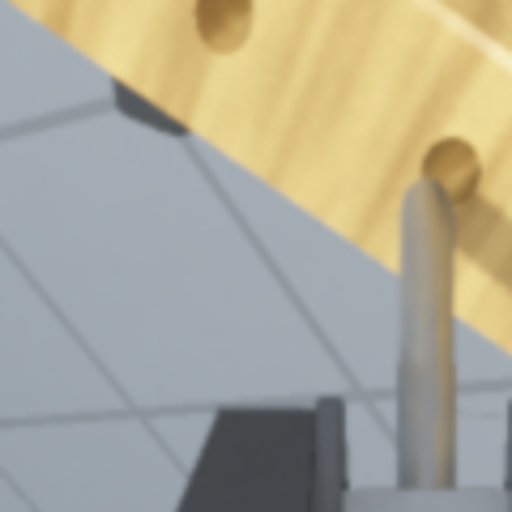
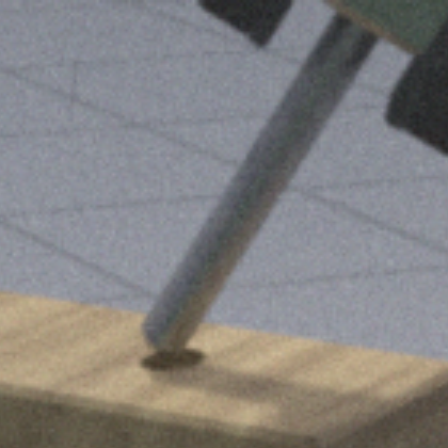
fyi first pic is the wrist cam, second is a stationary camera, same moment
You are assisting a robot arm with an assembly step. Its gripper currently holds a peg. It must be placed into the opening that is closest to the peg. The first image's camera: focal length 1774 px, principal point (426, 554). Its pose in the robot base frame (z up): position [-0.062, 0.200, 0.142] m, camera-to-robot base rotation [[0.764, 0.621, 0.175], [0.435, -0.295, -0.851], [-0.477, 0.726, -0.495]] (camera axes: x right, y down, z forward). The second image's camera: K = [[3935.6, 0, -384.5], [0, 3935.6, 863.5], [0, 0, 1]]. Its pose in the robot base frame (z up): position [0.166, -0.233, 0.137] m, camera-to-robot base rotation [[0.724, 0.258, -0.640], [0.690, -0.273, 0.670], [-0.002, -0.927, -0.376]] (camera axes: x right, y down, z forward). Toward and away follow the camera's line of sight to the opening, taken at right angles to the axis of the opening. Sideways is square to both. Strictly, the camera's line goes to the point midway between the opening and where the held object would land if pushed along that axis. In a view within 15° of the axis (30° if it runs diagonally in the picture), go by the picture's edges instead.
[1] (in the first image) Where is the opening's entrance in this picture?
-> (450, 172)

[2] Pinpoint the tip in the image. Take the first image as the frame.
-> (426, 210)

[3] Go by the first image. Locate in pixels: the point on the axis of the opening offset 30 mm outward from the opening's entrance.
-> (276, 401)

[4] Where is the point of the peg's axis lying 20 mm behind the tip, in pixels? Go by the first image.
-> (426, 375)

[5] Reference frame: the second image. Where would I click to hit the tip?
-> (159, 342)

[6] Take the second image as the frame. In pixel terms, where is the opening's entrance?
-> (172, 359)

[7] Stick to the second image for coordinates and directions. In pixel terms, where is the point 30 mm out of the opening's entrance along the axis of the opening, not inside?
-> (189, 51)

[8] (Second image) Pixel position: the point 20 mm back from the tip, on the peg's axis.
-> (269, 166)

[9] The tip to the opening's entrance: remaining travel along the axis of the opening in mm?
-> 2.4 mm

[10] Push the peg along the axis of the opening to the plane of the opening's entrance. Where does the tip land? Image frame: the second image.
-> (158, 366)

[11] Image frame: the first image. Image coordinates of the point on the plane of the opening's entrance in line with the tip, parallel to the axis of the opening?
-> (439, 193)

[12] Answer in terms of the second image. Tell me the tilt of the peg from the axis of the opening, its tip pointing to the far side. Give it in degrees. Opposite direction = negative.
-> 1

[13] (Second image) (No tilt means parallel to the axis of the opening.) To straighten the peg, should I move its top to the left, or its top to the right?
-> Top to the left

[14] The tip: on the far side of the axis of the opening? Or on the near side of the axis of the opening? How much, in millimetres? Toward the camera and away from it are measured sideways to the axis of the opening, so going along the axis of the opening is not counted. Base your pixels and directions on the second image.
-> near side, 2.9 mm

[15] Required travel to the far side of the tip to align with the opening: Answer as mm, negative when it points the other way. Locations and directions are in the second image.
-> 2.9

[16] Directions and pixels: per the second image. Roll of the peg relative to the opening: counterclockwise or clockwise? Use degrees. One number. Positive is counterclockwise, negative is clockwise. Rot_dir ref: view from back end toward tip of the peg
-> 22
